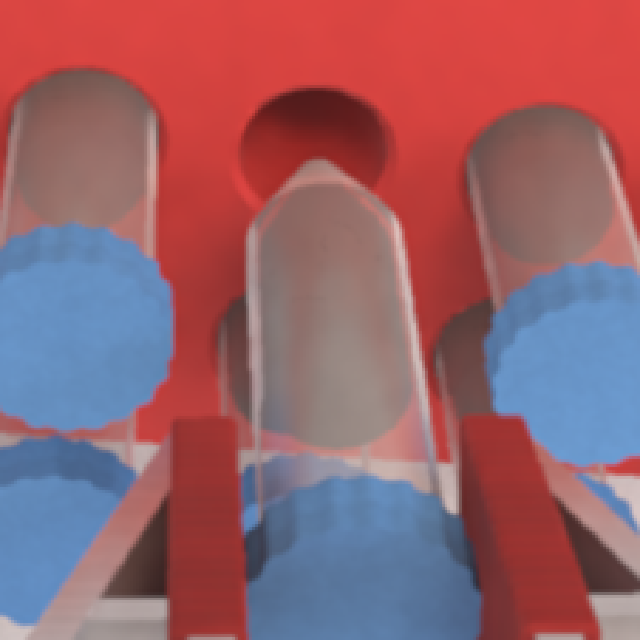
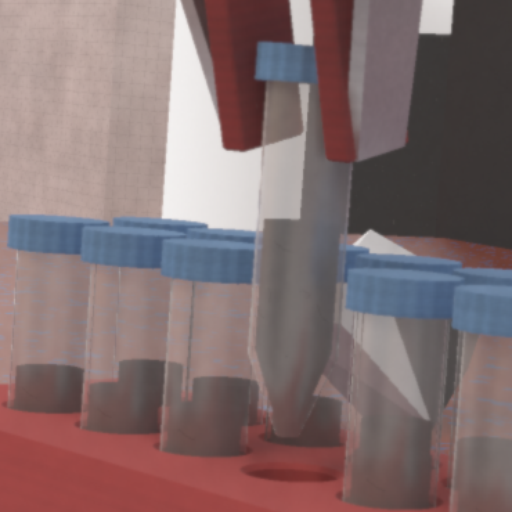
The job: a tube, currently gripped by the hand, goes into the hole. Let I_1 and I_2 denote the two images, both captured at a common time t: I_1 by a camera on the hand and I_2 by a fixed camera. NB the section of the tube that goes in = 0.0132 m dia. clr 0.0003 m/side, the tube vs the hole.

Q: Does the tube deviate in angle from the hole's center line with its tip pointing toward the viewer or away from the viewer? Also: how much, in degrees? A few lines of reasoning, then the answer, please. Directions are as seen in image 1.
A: If it were straight, the tube would be seen about 31° from end-on
It's seen about 31° from end-on
Its tail end leans 31 - 31 = 0°
=> 0 degrees
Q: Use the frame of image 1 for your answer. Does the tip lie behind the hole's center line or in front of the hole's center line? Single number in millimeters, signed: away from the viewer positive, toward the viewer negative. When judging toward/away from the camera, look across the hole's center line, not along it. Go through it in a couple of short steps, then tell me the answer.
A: Image 1: tip at [317, 175], hole at [313, 157]
Image 2: tip at [287, 435], hole at [292, 472]
Let g be the gap along the axis, d the offset away from image 1's camera, and s the offset to the right in image 1
s ≈ 0.2 mm
In image 1 it looks 1.6 mm out along the axis: 0.52 g + 0.86 d = 1.6
In image 2 it looks 5.4 mm out along the axis: 0.98 g + 0.15 d + 0.11 s = 5.4
Solving: g = 5.7 mm, d = -1.6 mm
=> -1.6
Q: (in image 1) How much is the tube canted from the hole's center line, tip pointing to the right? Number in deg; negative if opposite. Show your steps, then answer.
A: Tip at [317, 175]
50 mm back along its center line: [354, 548]
If it were straight, that would be at [354, 548]
The difference has a component of 0.0 px to the right
At about 14.34 px/mm, that's 0.0 / 14.34 = 0.0 mm
Its tail end leans asin(0.0 / 50) = 0° that way
=> 0
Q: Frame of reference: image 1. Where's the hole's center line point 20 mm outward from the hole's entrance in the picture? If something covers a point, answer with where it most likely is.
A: [325, 280]
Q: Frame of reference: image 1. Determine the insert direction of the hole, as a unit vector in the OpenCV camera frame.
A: [-0.02, -0.48, 0.88]
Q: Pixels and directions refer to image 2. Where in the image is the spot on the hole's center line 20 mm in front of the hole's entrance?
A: [301, 339]
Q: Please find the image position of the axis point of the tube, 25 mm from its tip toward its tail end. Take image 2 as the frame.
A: [299, 267]
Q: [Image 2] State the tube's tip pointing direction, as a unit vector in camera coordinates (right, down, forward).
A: [-0.08, 0.99, 0.08]
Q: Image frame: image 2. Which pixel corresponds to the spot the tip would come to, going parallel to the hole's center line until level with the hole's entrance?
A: [284, 473]
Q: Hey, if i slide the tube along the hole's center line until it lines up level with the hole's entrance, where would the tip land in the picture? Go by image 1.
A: [314, 143]
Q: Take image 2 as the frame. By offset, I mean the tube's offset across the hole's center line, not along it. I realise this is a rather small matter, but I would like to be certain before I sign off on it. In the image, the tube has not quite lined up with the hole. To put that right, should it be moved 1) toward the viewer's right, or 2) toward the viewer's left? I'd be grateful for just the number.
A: 1
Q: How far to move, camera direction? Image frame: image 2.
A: 1.1 mm away from the camera.
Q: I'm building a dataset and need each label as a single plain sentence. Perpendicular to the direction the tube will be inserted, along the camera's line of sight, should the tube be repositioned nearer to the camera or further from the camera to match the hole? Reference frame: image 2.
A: It should be repositioned further from the camera.
